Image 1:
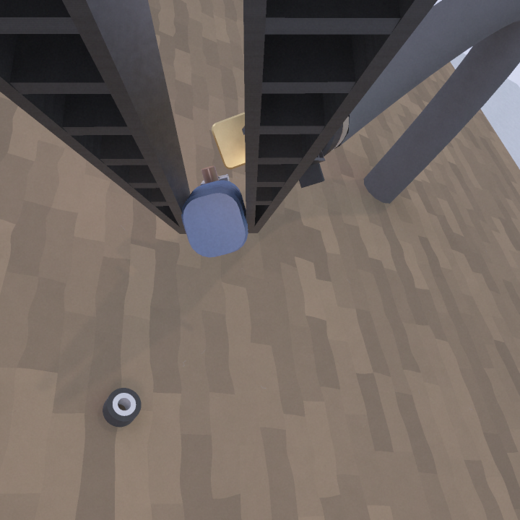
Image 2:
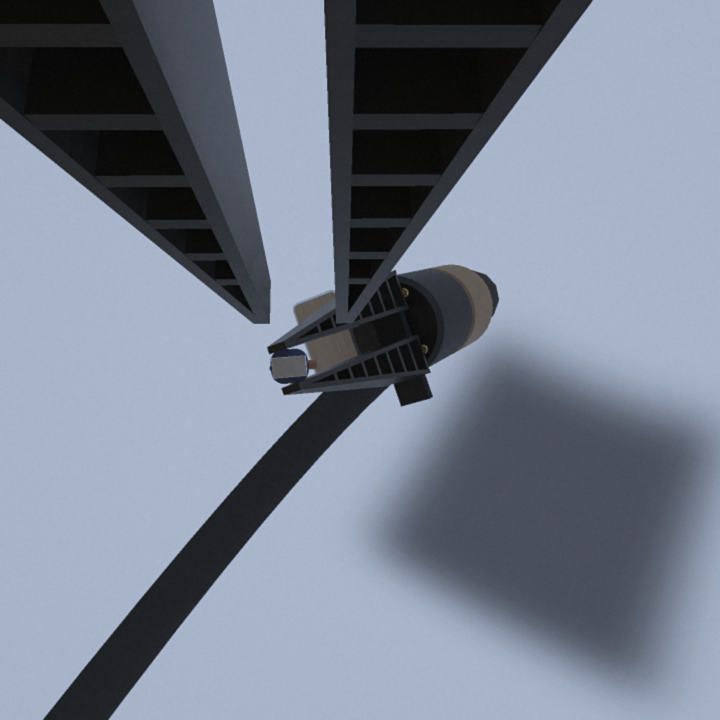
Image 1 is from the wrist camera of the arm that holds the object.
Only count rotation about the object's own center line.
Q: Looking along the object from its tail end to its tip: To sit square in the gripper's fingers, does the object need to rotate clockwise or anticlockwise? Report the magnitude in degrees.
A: clockwise, 14.5 deg

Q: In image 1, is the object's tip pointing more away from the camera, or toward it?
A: away

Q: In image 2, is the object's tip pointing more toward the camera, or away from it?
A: toward
